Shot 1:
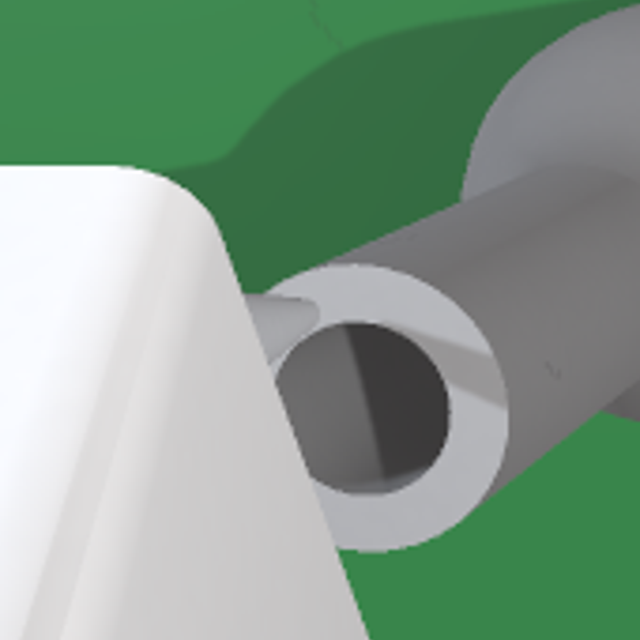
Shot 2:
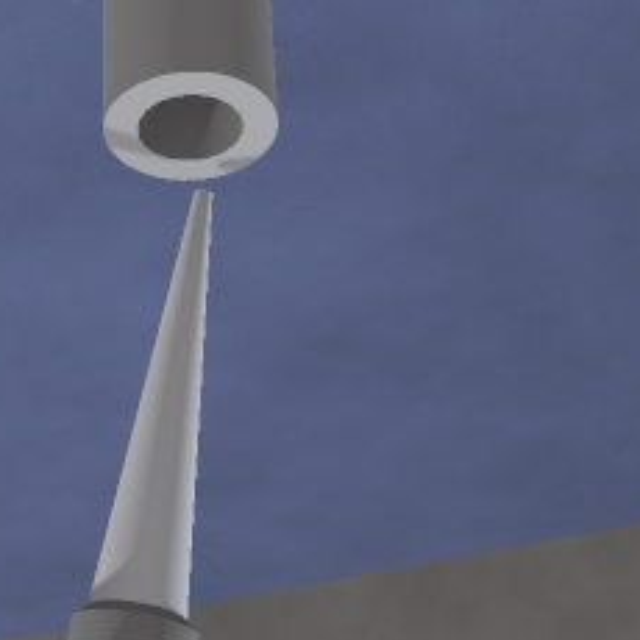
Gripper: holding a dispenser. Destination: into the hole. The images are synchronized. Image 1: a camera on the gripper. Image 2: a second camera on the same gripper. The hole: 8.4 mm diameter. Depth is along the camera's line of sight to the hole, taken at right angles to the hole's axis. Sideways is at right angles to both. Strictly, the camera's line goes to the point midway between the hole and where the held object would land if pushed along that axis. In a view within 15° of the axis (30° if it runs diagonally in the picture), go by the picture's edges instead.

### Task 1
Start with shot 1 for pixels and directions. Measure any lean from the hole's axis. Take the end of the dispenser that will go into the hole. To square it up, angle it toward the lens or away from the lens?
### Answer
Toward the lens
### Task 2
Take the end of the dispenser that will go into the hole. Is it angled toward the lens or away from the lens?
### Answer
Away from the lens
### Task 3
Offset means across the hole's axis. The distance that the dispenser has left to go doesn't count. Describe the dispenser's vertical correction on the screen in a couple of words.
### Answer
Move it down
